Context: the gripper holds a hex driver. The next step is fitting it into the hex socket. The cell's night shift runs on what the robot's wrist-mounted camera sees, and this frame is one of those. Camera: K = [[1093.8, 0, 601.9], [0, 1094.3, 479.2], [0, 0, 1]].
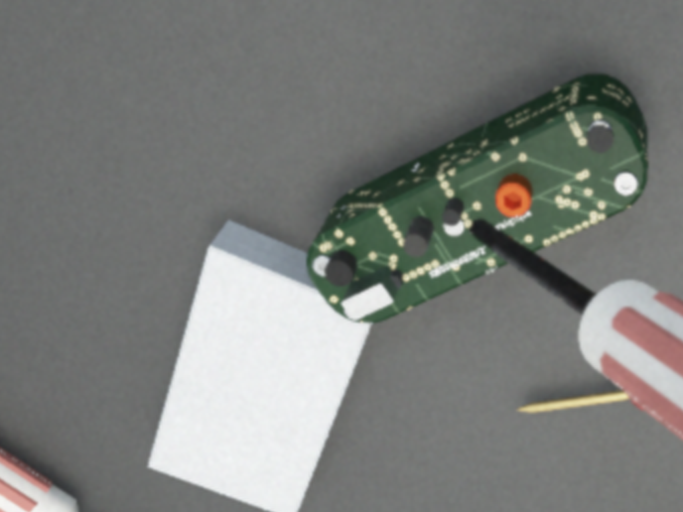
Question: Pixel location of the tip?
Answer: (478, 228)
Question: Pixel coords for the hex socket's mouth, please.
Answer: (512, 201)
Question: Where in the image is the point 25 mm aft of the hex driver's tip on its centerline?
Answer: (542, 272)
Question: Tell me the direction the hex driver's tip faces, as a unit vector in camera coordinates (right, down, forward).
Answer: [-0.48, -0.44, 0.76]
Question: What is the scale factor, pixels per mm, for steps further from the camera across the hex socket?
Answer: 5.0
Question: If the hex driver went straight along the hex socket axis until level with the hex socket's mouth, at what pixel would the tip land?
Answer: (493, 175)
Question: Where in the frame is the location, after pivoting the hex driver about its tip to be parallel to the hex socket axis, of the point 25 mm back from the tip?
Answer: (458, 295)
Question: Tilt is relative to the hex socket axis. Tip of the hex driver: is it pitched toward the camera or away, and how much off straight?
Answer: Away, 15°
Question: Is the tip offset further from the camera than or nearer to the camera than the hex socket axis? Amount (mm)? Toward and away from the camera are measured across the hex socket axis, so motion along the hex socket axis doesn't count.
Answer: 4 mm nearer
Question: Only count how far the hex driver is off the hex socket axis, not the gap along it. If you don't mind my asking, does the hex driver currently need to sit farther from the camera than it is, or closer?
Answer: farther
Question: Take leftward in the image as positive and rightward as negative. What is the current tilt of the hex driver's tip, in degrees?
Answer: 27°
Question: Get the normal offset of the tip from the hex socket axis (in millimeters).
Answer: 6
